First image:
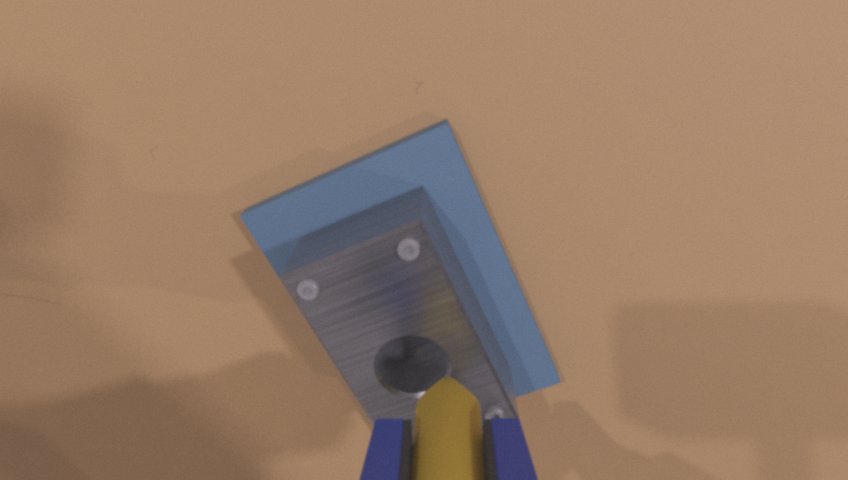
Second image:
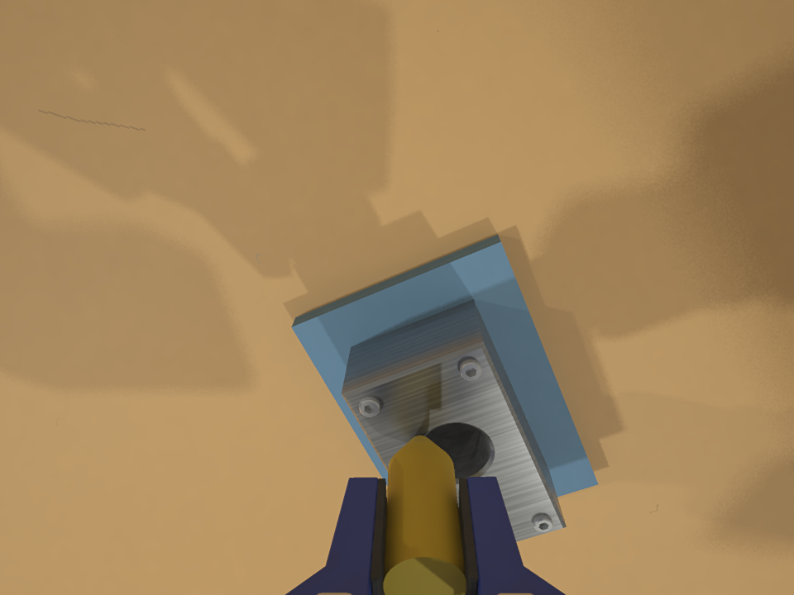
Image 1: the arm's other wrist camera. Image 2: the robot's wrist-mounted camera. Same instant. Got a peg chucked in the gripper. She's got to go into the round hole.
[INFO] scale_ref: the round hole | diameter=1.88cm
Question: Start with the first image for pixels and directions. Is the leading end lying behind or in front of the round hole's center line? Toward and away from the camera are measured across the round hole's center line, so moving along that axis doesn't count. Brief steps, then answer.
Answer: The first image: leading end at [447, 385], round hole at [412, 367]
The second image: leading end at [420, 443], round hole at [455, 454]
Let g be the gap along the axis, d the offset away from the first image's camera, and s the offset to the right in the first image
s ≈ 9.5 mm
In the first image it looks 3.9 mm out along the axis: 0.62 g + 0.79 d - 0.04 s = 3.9
In the second image it looks -3.2 mm out along the axis: 0.66 g - 0.75 d - 0.1 s = -3.2
Solving: g = 1.5 mm, d = 4.3 mm
Final answer: Behind
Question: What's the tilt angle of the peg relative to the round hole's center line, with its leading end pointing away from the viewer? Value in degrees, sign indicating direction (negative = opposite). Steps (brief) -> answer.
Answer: If it were straight, the peg would be seen about 40° from end-on
It's seen about 40° from end-on
Its tail end leans 40 - 40 = 0°
Final answer: 0
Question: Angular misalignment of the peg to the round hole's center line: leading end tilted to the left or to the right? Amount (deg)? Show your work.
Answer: Leading end at [447, 385]
20 mm back along its center line: [448, 441]
If it were straight, that would be at [449, 441]
The difference has a component of 1.1 px to the left
At about 4.3 px/mm, that's 1.1 / 4.3 = 0.3 mm
Its tail end leans asin(0.3 / 20) = 1° that way, so its leading end points to the right
Final answer: 1 degree right
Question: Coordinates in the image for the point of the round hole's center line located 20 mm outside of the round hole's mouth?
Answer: [408, 422]
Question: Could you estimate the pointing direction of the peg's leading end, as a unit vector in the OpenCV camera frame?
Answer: [0.04, -0.42, 0.91]
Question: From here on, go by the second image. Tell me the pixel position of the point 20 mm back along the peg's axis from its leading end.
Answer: [422, 502]
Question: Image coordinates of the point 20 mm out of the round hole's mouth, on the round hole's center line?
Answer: [461, 512]
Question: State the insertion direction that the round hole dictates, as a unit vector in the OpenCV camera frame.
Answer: [0.03, -0.42, 0.91]
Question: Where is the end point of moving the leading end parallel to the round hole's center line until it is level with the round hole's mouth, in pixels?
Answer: [420, 440]
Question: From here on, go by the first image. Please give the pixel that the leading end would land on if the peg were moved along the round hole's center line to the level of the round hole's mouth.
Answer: [447, 381]
